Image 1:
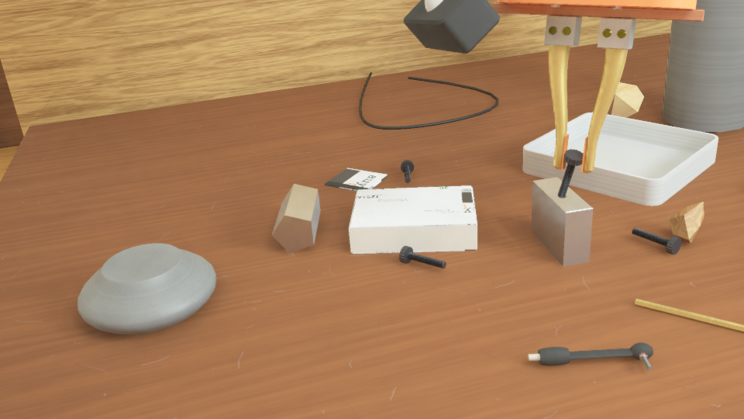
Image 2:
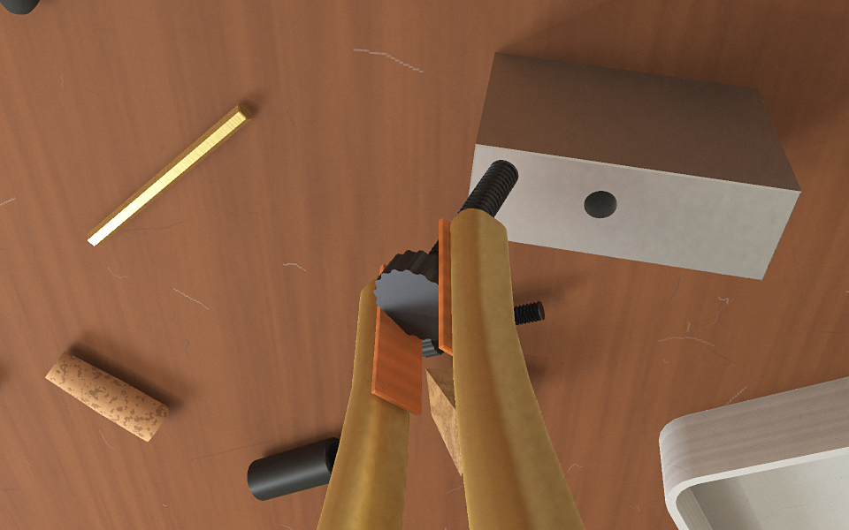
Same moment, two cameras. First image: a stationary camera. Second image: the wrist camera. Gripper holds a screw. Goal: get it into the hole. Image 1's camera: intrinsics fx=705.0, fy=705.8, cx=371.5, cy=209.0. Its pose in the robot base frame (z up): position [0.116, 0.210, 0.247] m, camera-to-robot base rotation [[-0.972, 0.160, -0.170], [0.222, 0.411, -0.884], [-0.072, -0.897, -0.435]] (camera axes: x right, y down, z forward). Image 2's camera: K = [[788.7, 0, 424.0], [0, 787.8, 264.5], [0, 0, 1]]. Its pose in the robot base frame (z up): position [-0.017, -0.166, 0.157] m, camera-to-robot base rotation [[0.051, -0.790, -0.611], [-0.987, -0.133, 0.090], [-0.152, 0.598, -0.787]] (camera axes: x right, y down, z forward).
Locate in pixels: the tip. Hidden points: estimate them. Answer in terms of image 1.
x=561, y=195
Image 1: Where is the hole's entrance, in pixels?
x=562, y=196
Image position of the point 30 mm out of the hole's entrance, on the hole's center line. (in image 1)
x=564, y=154
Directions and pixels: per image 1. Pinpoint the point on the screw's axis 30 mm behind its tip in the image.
x=573, y=157
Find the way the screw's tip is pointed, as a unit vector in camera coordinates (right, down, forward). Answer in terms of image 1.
[-0.08, 0.76, 0.64]
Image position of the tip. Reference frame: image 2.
x=504, y=172
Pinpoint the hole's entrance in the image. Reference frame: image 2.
x=600, y=204
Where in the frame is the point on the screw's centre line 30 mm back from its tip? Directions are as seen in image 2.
x=422, y=294
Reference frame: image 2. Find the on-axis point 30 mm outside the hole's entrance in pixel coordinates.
x=605, y=319
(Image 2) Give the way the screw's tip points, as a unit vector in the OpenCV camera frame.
[0.42, -0.61, 0.67]
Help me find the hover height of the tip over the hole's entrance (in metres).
0.0095 m
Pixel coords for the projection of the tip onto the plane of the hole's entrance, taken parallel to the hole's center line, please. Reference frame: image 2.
x=508, y=143
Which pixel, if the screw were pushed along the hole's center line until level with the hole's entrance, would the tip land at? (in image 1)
x=560, y=209
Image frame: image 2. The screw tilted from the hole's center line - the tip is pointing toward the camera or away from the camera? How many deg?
Toward, 4 deg
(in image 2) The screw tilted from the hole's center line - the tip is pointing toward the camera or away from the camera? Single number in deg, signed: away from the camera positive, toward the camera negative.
-4
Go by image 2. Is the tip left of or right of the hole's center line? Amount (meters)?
Left, 0.0157 m
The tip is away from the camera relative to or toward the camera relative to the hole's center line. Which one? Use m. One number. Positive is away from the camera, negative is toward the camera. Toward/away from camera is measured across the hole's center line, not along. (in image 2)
-0.0114
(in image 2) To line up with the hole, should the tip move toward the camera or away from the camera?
Away
